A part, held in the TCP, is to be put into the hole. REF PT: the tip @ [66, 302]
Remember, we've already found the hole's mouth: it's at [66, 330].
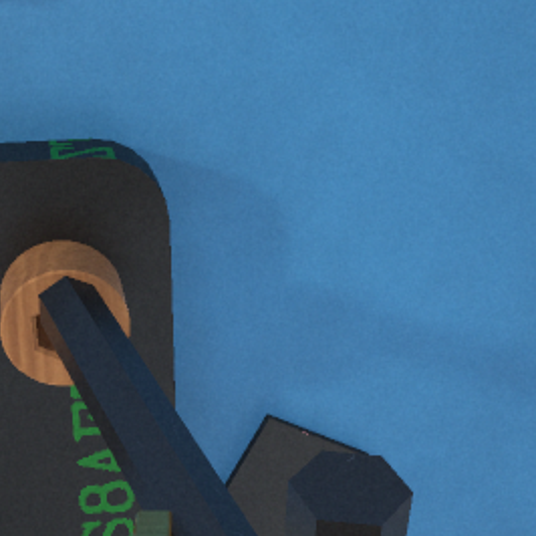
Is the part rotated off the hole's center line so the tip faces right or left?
Left
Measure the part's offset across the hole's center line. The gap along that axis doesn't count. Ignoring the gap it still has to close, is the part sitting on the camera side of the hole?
Yes
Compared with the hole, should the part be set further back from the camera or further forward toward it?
Further back
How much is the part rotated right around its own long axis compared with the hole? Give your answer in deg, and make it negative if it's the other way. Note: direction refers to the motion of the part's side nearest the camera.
0
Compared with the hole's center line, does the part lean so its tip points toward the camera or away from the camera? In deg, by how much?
Toward, 7°
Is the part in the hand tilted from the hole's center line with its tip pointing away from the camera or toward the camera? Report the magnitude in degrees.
Toward, 7°
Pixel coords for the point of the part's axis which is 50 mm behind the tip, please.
[188, 506]
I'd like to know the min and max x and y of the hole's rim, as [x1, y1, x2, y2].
[36, 302, 95, 358]
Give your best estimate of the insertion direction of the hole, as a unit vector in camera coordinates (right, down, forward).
[-0.21, -0.45, 0.87]
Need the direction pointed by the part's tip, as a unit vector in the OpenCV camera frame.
[-0.42, -0.51, 0.75]
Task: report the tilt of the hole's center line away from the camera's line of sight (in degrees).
26°
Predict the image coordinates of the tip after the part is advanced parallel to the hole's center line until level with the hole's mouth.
[65, 298]
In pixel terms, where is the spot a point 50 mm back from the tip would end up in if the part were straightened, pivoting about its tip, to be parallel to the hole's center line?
[90, 486]
